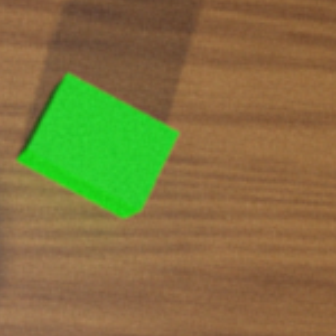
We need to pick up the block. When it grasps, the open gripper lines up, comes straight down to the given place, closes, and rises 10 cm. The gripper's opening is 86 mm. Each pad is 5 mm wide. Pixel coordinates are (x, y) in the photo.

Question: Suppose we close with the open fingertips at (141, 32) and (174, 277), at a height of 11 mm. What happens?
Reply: It slips out as the fingers close.
